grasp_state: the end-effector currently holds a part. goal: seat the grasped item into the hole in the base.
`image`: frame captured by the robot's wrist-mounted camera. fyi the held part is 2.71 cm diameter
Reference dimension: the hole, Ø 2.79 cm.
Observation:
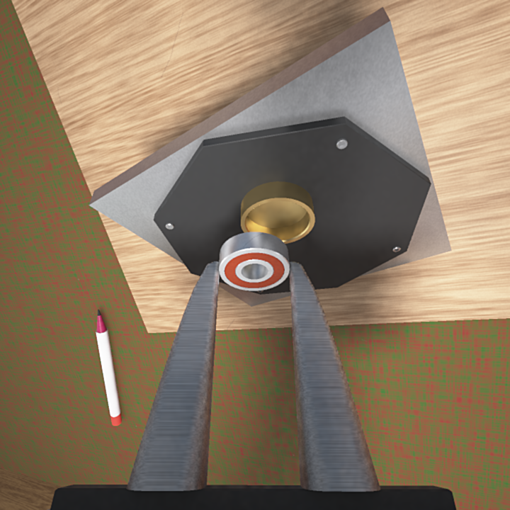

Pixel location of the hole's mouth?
(277, 223)
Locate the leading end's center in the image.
(254, 255)
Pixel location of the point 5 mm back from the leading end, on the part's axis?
(254, 265)
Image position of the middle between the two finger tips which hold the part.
(254, 264)
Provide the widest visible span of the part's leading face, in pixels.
68 px
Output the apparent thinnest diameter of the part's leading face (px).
43 px
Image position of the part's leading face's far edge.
(255, 275)
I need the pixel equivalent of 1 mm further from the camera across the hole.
1.4
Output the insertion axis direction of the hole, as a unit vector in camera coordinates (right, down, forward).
[-0.01, -0.83, 0.55]
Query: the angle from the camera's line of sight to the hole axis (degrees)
51°
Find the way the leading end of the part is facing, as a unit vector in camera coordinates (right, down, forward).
[-0.02, -0.77, 0.64]
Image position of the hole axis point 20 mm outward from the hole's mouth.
(279, 261)
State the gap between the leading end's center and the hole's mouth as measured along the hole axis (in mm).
19 mm
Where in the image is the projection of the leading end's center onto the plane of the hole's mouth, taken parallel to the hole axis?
(253, 217)
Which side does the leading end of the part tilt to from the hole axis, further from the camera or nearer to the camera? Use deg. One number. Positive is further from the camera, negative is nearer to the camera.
6
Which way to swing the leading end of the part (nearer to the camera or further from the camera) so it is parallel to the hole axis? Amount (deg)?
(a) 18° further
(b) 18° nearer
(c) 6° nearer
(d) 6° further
c
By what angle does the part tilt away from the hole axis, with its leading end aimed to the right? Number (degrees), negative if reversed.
-1
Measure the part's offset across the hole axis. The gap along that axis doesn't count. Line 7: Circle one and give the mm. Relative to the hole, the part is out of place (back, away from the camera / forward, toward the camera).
Forward, toward the camera, 4 mm
